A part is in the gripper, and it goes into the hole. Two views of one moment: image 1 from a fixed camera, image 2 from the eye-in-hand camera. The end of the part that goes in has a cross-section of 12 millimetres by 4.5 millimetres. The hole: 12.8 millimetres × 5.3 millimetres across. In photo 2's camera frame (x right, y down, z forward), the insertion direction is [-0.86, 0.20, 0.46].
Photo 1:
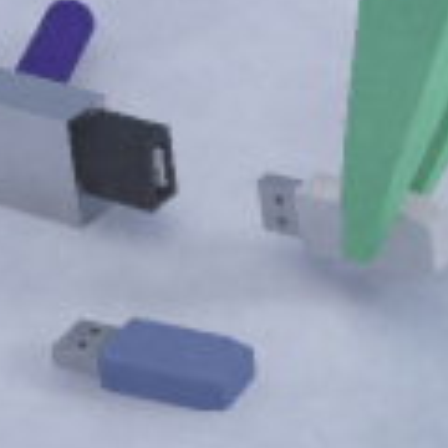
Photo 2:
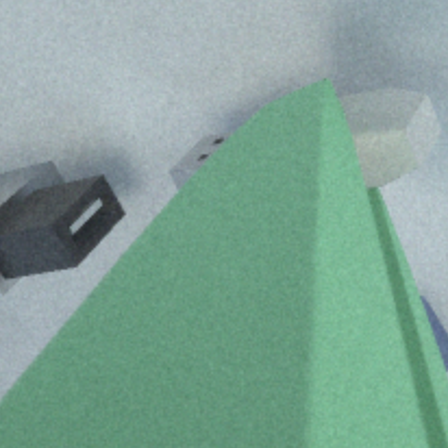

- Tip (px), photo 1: [265, 201]
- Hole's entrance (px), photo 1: [162, 170]
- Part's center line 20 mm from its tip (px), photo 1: [341, 218]
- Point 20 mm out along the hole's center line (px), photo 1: [237, 190]
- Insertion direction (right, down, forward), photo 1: [-0.79, -0.22, 0.58]
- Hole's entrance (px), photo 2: [92, 218]
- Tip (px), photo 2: [190, 163]
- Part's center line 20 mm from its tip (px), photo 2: [284, 150]
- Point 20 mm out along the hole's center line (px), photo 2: [175, 201]
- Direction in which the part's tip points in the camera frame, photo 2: [-0.85, 0.14, 0.50]
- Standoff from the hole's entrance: 23.6 mm
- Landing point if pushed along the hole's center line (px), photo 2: [92, 186]
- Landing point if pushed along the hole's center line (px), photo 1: [176, 176]

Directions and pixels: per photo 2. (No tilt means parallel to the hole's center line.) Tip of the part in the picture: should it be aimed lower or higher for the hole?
lower

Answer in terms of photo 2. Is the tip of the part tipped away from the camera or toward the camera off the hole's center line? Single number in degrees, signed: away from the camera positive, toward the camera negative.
+2.6

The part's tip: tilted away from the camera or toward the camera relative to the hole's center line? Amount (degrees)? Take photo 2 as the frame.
2.6 deg away

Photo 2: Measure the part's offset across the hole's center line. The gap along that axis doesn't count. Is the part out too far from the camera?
Yes

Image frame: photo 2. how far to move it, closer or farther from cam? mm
closer, 1.7 mm

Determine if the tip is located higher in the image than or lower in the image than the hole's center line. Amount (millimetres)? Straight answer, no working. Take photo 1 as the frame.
0.5 mm lower

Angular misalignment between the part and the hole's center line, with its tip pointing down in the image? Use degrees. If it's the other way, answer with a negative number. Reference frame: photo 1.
+1.8

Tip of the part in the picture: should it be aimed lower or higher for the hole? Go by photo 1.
higher
